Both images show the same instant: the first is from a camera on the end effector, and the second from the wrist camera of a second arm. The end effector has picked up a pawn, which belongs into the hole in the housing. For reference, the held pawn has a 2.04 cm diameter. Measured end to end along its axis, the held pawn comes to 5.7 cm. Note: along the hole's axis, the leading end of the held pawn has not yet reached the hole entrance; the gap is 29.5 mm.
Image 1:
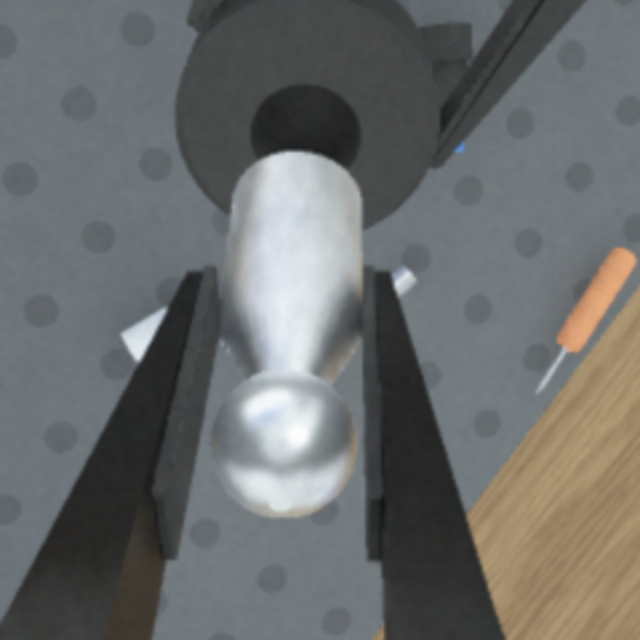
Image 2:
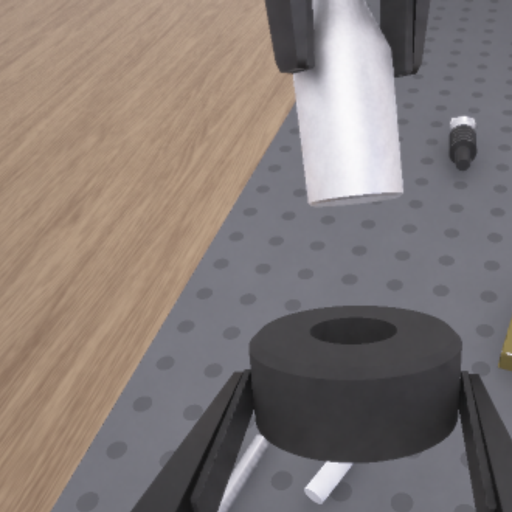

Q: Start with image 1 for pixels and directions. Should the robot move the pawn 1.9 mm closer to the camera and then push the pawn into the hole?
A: No. That move goes the wrong way. Swing the pawn's tail end 10 deg closer to the camera, pivoting on its leading end. Shift the pawn 1.9 mm farther from the camera. Then slide it straight in.

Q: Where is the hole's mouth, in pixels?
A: (305, 137)

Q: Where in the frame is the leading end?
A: (297, 202)

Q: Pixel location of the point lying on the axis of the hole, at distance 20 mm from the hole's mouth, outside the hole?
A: (301, 186)

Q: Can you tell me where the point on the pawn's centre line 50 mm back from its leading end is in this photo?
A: (283, 455)

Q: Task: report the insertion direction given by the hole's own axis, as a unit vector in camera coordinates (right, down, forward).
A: [0.03, -0.55, 0.83]

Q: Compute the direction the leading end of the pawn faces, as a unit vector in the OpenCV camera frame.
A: [0.02, -0.69, 0.72]

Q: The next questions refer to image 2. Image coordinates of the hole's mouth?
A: (353, 329)

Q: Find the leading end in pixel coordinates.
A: (356, 201)

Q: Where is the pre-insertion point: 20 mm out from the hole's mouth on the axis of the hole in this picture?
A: (351, 244)

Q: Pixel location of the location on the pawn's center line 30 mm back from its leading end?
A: (340, 47)

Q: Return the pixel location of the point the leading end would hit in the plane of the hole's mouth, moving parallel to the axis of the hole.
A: (358, 332)

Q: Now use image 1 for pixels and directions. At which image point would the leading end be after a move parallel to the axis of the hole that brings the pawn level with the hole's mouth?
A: (304, 127)

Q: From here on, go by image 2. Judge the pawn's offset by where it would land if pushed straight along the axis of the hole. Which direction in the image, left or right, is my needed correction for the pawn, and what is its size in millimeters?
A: Left, 1.1 mm

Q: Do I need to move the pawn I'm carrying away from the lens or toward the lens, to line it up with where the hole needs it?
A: I need to move it away from the lens.

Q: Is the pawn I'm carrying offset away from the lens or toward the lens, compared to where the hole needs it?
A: It's offset toward the lens.
